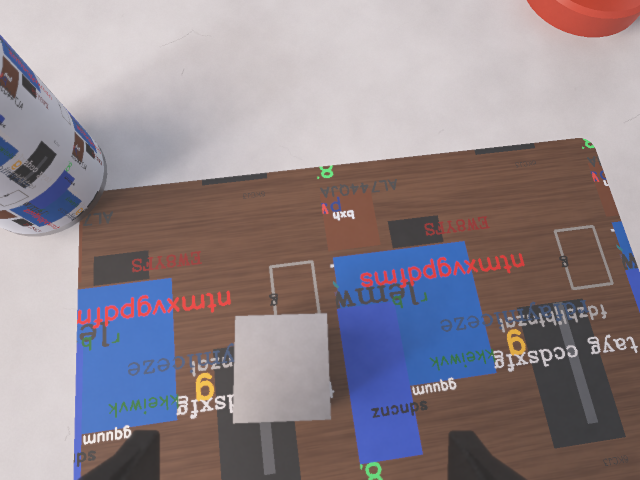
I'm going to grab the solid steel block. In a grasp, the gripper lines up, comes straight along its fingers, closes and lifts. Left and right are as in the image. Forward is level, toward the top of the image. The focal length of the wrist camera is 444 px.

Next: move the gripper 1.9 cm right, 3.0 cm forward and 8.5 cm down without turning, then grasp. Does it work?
No.
